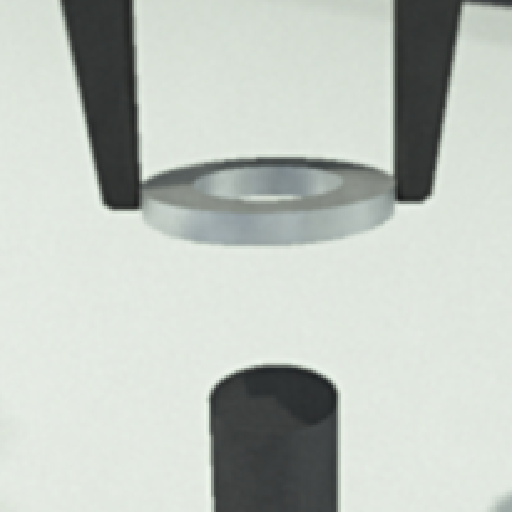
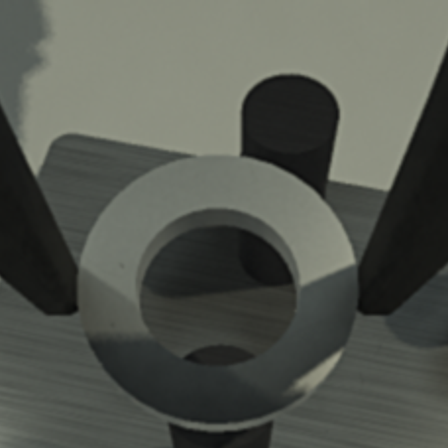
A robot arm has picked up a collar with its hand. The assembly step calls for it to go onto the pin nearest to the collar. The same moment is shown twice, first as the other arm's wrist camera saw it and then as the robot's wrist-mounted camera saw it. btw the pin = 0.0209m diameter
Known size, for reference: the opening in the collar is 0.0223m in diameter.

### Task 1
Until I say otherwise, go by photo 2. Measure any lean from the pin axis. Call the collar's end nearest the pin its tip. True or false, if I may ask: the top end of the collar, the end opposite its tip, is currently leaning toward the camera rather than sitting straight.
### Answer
True
